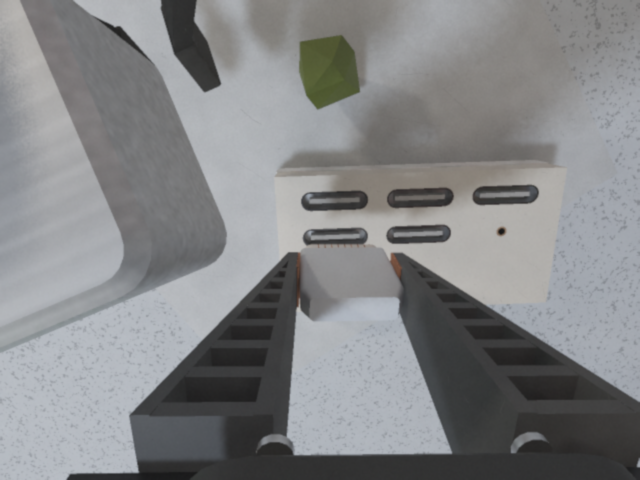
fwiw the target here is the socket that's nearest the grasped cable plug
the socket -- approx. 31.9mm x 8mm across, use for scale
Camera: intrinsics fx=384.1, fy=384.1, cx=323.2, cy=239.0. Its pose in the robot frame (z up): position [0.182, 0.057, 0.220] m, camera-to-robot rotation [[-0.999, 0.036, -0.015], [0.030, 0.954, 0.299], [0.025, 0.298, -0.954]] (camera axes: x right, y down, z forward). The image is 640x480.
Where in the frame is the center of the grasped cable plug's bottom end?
x=340, y=252
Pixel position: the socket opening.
x=335, y=237
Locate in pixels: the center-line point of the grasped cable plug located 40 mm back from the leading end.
x=352, y=302
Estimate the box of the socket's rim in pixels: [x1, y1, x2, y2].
[304, 228, 365, 245]
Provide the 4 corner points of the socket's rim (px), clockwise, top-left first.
x=304, y=231, x=365, y=228, x=365, y=243, x=305, y=245
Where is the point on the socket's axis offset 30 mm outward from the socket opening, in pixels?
x=339, y=257
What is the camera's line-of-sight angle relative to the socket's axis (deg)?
17 deg
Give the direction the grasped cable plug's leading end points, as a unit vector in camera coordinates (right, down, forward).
[-0.06, -0.37, 0.93]
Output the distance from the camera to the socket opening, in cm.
19.7 cm
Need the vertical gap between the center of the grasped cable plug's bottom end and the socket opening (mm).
38 mm
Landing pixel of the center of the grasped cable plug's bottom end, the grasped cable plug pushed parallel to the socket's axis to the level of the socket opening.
x=335, y=227
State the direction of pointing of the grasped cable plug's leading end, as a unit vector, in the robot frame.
[0.03, -0.08, -1.00]
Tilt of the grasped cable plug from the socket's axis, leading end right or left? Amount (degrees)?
Left, 1 deg
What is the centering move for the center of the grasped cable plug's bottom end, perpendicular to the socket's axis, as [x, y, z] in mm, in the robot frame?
[0.3, 5.0, 0.0]
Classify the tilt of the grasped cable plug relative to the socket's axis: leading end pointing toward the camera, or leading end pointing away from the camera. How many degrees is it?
Toward, 5 deg
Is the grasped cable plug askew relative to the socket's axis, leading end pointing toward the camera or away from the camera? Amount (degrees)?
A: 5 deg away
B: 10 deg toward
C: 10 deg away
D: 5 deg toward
D
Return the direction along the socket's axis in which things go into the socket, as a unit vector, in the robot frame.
[0.00, 0.00, -1.00]
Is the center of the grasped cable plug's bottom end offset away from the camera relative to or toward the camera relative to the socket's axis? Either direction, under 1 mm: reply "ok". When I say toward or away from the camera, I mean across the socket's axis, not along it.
Toward
